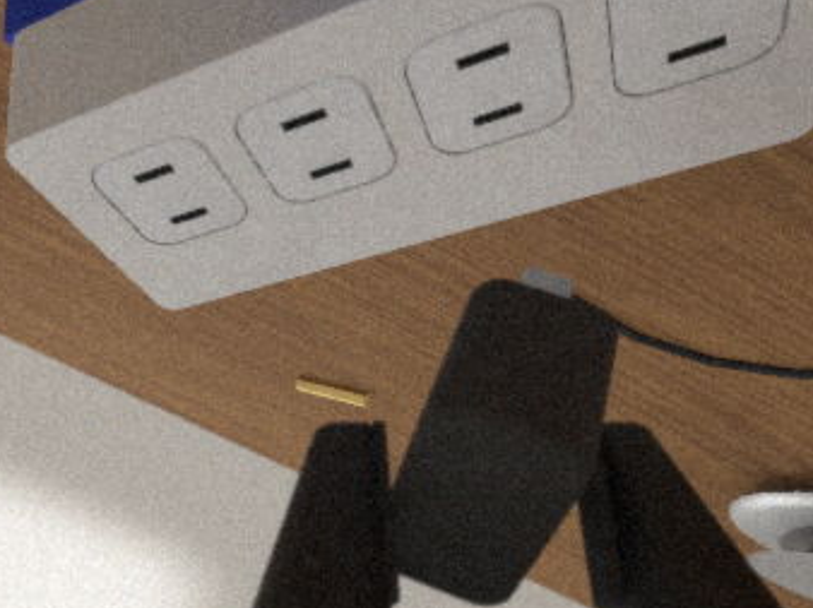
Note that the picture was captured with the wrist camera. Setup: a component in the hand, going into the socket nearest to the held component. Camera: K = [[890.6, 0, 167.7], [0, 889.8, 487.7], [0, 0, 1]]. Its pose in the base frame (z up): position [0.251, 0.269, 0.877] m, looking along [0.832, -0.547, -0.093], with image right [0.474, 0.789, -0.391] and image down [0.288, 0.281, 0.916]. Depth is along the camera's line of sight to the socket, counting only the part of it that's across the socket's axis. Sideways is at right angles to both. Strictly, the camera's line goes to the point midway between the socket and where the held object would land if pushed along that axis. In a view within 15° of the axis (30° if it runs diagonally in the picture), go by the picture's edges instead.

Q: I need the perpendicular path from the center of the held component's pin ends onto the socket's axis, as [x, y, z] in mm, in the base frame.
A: [-6.3, -0.2, 0.1]

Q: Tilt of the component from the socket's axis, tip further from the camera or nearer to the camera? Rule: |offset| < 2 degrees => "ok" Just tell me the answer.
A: Further

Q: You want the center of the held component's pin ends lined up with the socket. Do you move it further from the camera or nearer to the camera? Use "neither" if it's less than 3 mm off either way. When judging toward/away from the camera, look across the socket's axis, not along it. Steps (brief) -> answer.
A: Tip at (529, 314), socket at (490, 86)
Gap along the axis ≈ 34.1 mm
Pushed straight in, it lands at (499, 113)
Its miss has a component of 28.8 px further from the camera
Scale that way ≈ 4.62 px/mm
Offset = 28.8 / 4.62 = 6.2 mm
=> Nearer

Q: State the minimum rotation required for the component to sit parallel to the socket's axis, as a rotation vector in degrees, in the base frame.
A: [-12, 28, -14]

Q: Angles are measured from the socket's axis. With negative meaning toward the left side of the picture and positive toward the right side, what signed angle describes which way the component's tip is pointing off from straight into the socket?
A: +13°

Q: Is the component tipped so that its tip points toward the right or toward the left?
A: Its tip points toward the right.

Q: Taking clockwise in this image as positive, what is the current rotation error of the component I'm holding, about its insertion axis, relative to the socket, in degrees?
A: +28°

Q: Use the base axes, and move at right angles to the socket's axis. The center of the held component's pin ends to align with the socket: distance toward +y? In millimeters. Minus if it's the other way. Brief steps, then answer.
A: Move to the right ≈ -0.7 mm, along [0.07, 0.89, -0.44]
Move further from the camera ≈ -6.2 mm, along [1.00, -0.06, 0.03]
y: -0.7 × 0.89 + -6.2 × -0.06 = -0.3 mm
=> -0.3

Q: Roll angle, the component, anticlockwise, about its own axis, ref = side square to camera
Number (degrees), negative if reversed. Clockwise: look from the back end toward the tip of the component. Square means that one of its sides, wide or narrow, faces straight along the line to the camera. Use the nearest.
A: -8

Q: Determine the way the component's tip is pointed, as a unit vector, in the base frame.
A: [0.51, -0.20, -0.84]

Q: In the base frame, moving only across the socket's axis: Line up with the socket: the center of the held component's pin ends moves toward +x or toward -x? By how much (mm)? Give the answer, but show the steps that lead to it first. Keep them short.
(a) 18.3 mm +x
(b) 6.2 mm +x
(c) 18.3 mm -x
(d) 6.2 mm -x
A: Move to the right ≈ -0.7 mm, along [0.07, 0.89, -0.44]
Move further from the camera ≈ -6.2 mm, along [1.00, -0.06, 0.03]
x: -0.7 × 0.07 + -6.2 × 1.0 = -6.2 mm
=> d
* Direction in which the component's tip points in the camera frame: [0.42, -0.67, 0.61]
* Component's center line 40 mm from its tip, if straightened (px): (573, 601)
